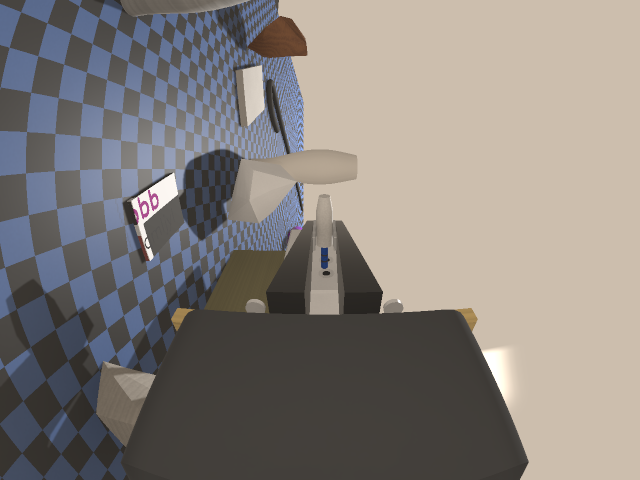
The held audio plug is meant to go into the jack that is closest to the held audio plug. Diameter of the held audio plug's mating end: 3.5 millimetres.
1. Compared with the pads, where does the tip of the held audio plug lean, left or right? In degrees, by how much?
0 degrees

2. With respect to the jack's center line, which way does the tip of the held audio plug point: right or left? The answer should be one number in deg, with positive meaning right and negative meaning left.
0
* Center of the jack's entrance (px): (326, 273)
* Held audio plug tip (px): (324, 267)
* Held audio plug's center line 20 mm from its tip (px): (324, 232)
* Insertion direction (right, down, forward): [0.00, 0.88, 0.48]
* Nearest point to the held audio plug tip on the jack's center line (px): (326, 268)
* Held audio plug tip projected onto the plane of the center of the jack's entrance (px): (324, 272)
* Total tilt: 0 degrees
